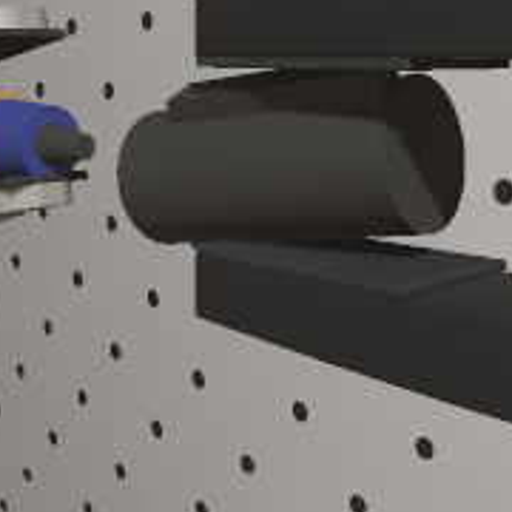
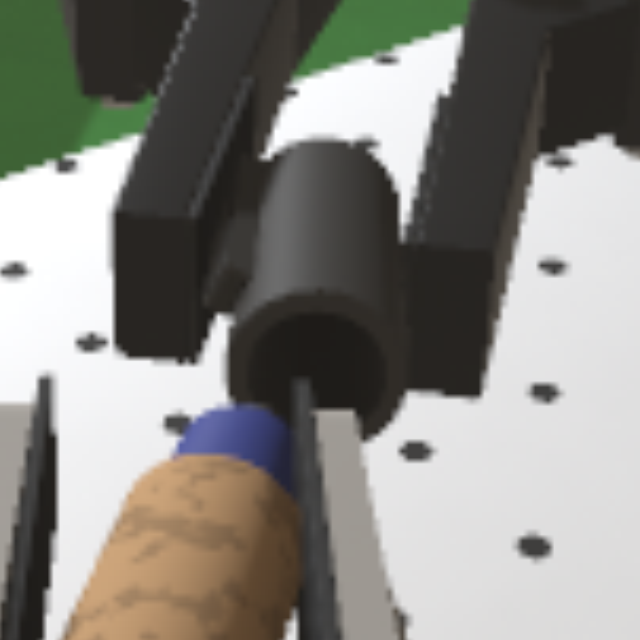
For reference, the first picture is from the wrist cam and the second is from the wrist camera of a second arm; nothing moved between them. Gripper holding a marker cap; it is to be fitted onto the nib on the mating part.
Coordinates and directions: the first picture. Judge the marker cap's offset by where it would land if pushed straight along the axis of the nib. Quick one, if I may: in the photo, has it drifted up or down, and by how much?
Down, 2 mm
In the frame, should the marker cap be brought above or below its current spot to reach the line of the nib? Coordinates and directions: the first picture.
Above
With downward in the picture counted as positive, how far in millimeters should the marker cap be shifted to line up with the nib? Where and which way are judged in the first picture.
-2 mm
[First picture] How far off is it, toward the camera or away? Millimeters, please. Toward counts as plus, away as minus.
-2 mm
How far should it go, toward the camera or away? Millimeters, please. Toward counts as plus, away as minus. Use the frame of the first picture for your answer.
+2 mm
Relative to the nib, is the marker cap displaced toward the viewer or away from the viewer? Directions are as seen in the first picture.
Away from the viewer
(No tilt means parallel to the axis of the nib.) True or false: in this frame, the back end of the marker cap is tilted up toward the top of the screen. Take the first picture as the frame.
True
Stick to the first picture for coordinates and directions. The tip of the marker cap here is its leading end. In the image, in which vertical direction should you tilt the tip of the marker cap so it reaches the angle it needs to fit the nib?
Up
